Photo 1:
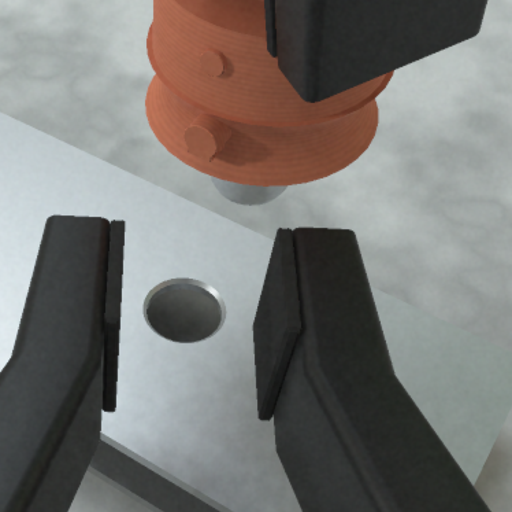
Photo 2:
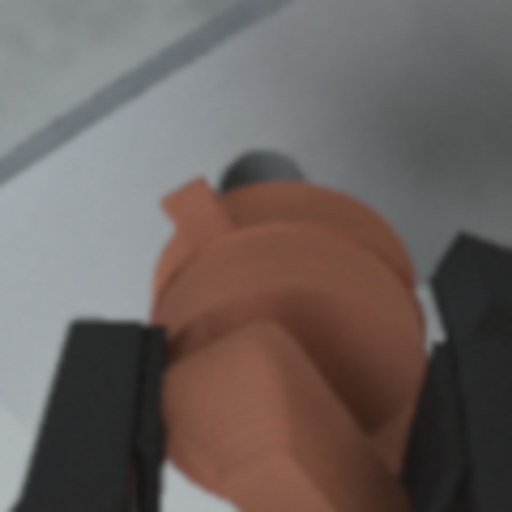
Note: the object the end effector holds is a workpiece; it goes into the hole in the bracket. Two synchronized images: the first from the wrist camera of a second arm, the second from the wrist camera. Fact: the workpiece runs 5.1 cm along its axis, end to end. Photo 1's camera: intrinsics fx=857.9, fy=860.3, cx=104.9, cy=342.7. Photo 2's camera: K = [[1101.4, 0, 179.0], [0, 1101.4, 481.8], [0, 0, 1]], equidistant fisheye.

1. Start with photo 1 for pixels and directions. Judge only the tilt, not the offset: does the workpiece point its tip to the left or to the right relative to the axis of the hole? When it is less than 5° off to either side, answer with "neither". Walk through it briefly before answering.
Tip at (248, 180)
20 mm back along its center line: (266, 67)
If it were straight, that would be at (269, 66)
The difference has a component of 2.7 px to the left
At about 7.72 px/mm, that's 2.7 / 7.72 = 0.3 mm
Its tail end leans asin(0.3 / 20) = 1° that way, so its tip points to the right
So: neither
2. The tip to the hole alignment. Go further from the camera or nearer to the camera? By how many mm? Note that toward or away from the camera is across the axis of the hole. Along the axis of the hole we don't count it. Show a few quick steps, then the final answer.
Photo 1: tip at (248, 180), hole at (184, 309)
Photo 2: tip at (280, 240), hole at (263, 191)
Let g be the gap along the axis, d the offset away from photo 1's camera, and s the offset to the right in photo 1
s ≈ 7.2 mm
In photo 1 it looks 20.3 mm out along the axis: 0.62 g + 0.78 d - 0.03 s = 20.3
In photo 2 it looks 6.4 mm out along the axis: 0.45 g - 0.52 d - 0.73 s = 6.4
Solving: g = 29.3 mm, d = 3.0 mm
So: nearer, 3.0 mm
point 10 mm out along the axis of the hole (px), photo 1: (188, 272)
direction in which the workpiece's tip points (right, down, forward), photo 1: [0.02, 0.58, 0.81]
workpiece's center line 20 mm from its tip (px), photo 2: (286, 328)
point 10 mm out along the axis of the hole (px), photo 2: (264, 221)
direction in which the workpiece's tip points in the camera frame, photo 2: [0.04, -0.68, 0.73]
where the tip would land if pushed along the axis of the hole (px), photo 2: (274, 147)
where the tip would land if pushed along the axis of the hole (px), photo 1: (226, 303)
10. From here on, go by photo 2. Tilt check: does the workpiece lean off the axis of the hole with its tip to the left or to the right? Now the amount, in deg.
0°
